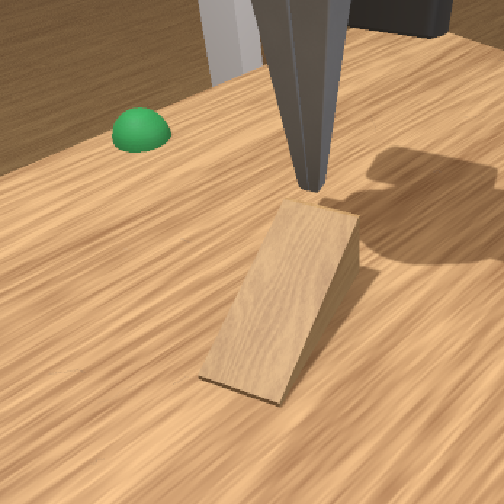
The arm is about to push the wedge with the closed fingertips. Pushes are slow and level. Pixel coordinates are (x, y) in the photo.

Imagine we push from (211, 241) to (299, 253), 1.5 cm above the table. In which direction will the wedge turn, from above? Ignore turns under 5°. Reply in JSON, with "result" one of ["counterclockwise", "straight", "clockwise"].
{"result": "clockwise"}
